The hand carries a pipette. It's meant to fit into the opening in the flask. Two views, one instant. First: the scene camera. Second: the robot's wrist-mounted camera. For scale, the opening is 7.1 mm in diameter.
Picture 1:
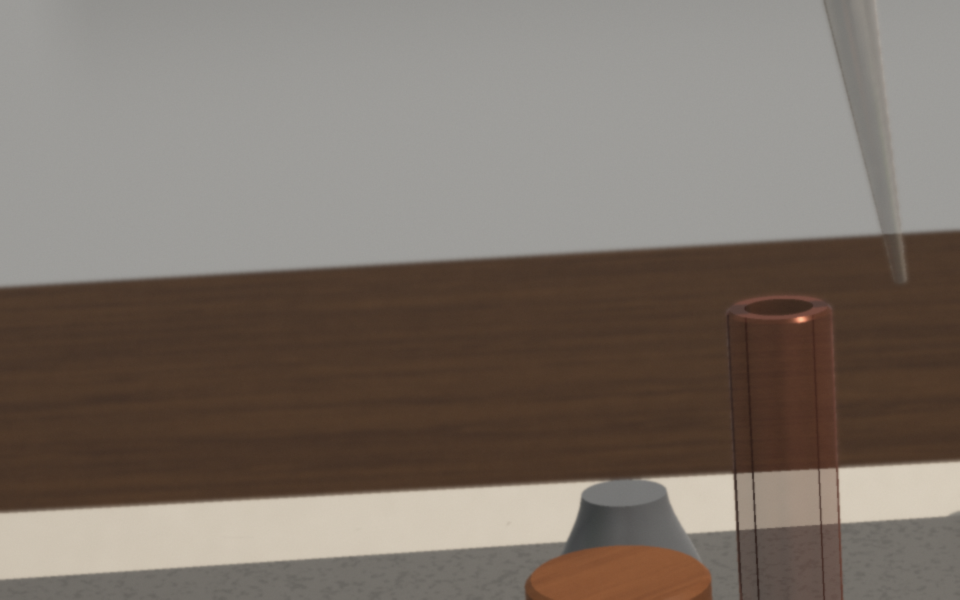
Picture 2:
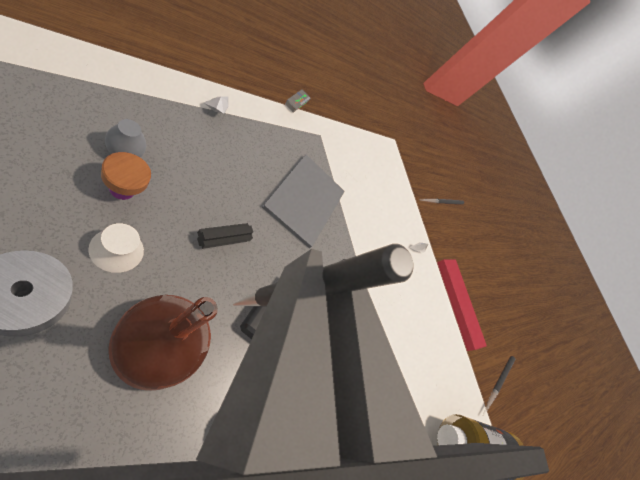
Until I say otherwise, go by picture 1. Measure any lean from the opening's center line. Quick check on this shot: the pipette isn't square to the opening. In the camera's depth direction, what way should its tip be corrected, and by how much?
Toward the camera, 10°

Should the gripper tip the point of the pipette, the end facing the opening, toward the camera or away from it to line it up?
Toward the camera

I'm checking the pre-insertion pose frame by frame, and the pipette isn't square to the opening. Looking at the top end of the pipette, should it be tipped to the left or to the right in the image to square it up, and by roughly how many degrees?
To the right, about 8°

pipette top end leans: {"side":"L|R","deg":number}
{"side":"L","deg":8}

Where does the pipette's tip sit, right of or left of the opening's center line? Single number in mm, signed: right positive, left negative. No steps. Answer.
12.6

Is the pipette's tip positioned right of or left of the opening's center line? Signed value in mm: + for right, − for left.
12.6
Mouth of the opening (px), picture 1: [778, 307]
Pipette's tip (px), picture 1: [900, 281]
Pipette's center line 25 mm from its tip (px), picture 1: [859, 56]
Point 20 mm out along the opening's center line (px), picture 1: [770, 117]
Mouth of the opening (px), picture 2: [206, 308]
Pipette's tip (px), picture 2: [234, 304]
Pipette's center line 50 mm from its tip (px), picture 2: [269, 295]
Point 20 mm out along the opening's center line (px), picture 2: [221, 297]
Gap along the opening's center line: 1.9 mm
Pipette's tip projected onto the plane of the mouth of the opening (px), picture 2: [232, 305]
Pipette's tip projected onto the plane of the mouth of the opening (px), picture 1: [901, 299]
